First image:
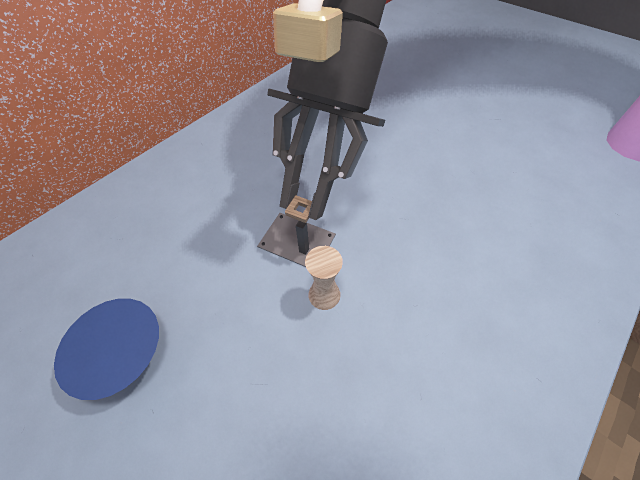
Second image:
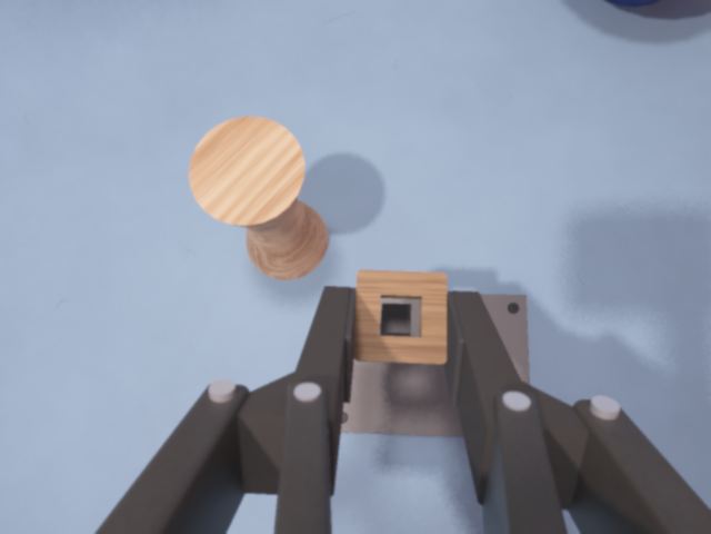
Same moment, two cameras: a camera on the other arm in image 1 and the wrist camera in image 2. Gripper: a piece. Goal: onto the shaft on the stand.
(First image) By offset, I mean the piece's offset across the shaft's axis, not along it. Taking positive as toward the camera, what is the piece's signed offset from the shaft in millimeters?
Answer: -2.3 mm

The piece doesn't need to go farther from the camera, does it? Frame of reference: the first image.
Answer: No, it doesn't.

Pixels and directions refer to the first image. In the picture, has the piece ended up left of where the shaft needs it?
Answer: No

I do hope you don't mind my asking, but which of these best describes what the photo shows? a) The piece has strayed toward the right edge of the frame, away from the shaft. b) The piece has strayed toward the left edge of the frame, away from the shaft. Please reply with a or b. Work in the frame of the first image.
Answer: a
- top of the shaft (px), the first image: [301, 224]
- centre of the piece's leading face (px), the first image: [300, 210]
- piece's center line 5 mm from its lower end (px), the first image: [300, 207]
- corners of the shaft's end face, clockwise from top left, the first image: [299, 219], [306, 222], [303, 228], [295, 225]
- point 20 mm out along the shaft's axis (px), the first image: [299, 212]
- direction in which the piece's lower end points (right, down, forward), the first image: [0.03, 0.55, 0.84]
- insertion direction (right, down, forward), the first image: [0.02, 0.54, 0.84]
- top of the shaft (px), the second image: [396, 317]
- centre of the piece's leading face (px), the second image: [399, 318]
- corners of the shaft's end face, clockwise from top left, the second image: [382, 302], [411, 303], [411, 333], [381, 332]
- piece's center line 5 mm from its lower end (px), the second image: [400, 315]
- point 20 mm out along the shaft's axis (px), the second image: [399, 308]
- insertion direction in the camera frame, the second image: [0.03, 0.22, 0.97]
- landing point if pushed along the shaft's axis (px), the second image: [396, 326]
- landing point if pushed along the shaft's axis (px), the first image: [302, 222]

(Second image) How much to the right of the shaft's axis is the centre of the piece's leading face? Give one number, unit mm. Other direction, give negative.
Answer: 0.0
